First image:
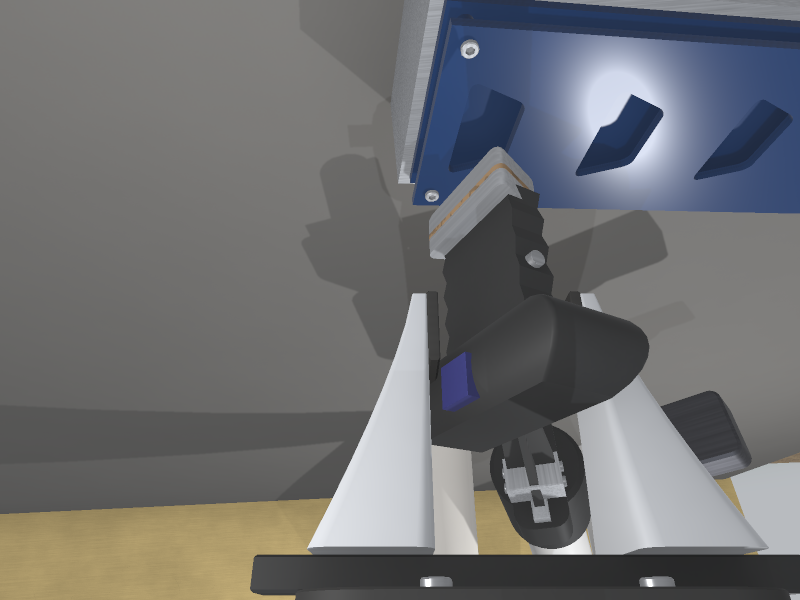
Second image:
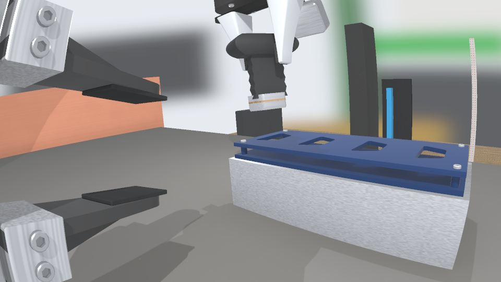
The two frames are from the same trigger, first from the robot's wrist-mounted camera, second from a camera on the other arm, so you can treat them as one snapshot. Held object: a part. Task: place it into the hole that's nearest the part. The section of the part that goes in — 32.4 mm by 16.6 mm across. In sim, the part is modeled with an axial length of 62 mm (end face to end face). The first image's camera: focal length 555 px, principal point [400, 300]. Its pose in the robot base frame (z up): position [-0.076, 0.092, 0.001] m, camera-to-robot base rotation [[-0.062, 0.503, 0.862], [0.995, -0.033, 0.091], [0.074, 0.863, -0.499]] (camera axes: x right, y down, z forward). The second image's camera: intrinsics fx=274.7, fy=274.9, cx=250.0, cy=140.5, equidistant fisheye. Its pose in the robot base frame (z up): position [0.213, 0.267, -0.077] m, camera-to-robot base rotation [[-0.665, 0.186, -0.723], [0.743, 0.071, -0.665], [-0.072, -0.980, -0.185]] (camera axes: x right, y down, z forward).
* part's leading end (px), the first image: [484, 194]
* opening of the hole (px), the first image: [486, 133]
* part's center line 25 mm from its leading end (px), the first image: [492, 273]
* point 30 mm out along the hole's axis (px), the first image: [504, 215]
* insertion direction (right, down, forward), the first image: [-0.07, -0.86, 0.50]
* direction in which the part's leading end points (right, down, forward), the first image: [0.00, -0.86, 0.51]
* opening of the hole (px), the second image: [276, 137]
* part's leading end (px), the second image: [270, 109]
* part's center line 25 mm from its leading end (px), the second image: [267, 79]
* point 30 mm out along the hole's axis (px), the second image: [274, 100]
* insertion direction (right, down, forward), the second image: [0.07, 0.98, 0.19]
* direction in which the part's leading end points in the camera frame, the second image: [0.12, 0.98, 0.13]
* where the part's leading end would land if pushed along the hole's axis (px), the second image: [272, 136]
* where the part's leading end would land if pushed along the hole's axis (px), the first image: [472, 131]

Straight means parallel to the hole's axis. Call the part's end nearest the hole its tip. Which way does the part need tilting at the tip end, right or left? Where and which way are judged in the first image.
Left

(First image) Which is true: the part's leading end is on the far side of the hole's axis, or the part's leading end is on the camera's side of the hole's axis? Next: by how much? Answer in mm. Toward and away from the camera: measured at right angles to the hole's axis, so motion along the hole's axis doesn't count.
2.0 mm to the camera's side

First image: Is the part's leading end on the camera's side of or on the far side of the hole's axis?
camera's side

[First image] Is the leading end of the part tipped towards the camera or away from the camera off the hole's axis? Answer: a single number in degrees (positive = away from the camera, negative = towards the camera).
2

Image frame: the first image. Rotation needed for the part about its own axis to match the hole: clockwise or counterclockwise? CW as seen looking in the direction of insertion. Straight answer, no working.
counterclockwise

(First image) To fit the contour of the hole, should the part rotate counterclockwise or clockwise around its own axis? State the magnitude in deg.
21 deg counterclockwise

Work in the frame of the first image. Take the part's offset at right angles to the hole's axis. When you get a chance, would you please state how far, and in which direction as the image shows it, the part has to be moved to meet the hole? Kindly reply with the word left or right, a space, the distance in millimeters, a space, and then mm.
right 4.0 mm

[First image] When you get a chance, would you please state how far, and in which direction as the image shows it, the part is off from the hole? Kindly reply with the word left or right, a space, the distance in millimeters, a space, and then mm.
left 4.0 mm

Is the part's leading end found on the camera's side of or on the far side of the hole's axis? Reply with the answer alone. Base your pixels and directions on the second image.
far side

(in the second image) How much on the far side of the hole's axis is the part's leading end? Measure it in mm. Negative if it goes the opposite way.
3.2
